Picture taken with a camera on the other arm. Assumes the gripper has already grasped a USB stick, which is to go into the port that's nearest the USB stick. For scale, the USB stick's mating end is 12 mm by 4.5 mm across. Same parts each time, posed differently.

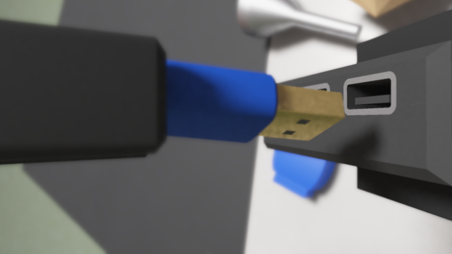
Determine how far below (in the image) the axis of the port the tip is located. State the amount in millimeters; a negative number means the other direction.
4.3

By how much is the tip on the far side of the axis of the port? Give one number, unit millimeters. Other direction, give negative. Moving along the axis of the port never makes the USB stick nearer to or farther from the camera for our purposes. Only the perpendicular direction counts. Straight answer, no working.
-2.4

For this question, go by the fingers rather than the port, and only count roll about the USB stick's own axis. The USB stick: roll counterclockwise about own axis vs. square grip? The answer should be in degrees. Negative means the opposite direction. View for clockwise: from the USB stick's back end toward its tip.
14
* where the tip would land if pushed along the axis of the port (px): [375, 118]

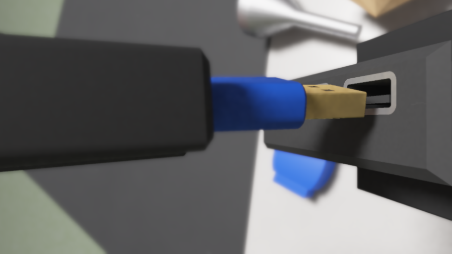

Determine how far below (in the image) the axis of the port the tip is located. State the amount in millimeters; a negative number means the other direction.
1.0

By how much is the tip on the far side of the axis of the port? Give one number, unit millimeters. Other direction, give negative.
1.8

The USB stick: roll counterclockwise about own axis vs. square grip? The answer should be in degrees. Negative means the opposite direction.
-20
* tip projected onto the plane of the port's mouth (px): [360, 100]

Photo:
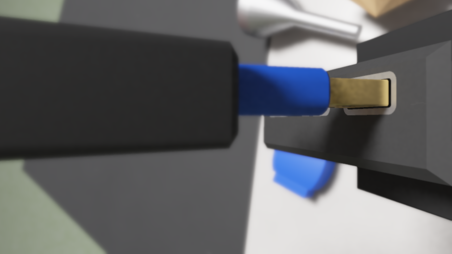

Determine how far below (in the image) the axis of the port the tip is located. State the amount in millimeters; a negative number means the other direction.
0.0

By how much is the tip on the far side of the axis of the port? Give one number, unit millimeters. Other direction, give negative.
0.0

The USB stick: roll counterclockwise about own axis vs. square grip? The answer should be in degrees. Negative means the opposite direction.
0
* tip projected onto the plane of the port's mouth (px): [367, 95]

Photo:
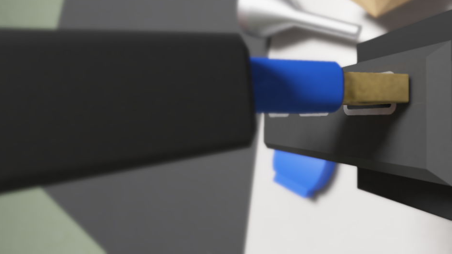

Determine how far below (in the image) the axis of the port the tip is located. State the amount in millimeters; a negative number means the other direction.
-0.8

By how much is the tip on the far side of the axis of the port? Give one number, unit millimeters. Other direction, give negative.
-5.0

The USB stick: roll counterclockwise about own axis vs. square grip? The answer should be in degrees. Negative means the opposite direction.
0
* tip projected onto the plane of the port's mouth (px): [386, 91]

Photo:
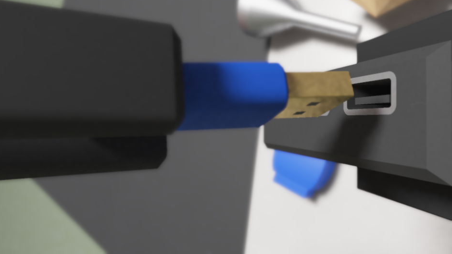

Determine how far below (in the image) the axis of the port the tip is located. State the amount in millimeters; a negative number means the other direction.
0.2

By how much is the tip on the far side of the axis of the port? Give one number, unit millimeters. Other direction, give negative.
-1.4

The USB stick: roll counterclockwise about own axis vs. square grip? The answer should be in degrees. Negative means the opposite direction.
-4
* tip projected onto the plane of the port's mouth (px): [372, 96]

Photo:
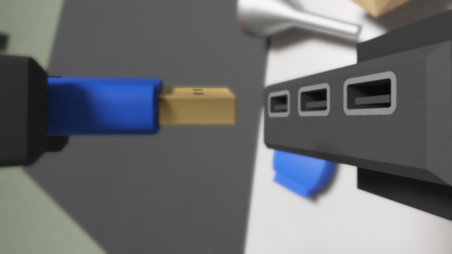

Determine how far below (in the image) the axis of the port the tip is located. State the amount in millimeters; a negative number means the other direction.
2.2

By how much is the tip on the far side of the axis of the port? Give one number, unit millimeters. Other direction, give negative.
-0.1

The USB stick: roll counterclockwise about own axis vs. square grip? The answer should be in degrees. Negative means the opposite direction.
-11
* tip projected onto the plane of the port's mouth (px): [367, 107]

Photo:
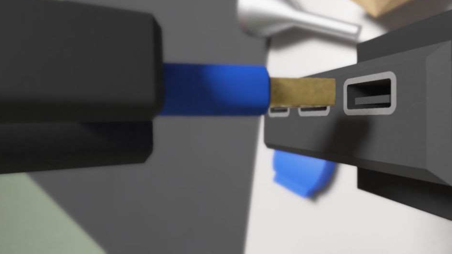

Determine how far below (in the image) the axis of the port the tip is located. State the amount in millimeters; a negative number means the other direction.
0.1

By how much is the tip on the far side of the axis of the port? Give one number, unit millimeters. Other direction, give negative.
0.0

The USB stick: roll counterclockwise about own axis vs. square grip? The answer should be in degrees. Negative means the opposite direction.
-22
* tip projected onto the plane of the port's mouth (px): [367, 95]

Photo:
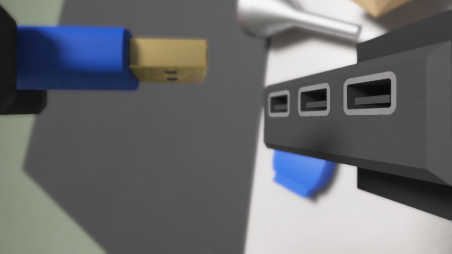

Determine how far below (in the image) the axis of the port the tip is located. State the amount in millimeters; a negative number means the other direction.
-4.7

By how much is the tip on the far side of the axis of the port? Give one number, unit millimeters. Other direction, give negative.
1.5
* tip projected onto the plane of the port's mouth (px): [363, 70]
